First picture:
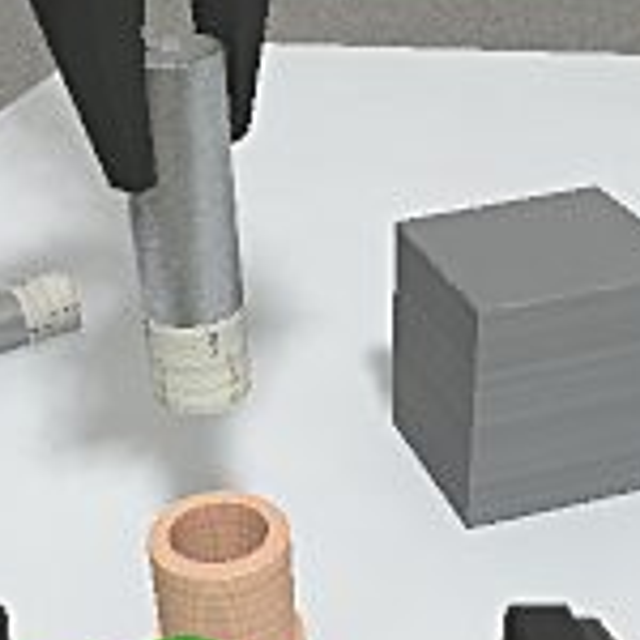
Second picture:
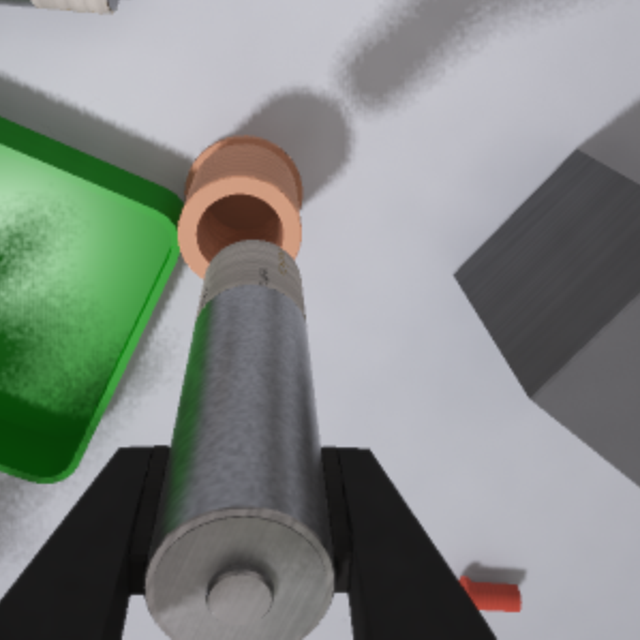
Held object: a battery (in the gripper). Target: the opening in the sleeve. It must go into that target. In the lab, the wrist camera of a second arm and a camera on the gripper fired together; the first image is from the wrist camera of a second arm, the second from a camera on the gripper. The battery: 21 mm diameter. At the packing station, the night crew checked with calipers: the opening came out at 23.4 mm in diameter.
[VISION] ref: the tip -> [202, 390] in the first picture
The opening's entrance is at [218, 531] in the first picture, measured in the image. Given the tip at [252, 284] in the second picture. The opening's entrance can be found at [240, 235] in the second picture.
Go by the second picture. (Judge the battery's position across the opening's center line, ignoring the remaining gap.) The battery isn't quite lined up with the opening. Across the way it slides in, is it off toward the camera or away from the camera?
toward

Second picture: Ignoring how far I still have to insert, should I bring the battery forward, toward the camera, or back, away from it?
I should bring it back.
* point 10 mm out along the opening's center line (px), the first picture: [214, 496]
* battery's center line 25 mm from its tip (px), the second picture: [250, 351]
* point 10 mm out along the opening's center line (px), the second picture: [238, 251]
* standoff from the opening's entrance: 34.3 mm
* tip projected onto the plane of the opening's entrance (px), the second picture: [255, 223]
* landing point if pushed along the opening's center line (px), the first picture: [216, 518]

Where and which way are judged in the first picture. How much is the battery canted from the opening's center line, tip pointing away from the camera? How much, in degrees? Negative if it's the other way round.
0

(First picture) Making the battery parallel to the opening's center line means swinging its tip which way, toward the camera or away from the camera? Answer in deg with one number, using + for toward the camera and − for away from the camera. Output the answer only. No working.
0

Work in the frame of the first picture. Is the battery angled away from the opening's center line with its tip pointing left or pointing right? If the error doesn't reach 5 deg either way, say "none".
none

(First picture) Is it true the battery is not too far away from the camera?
No
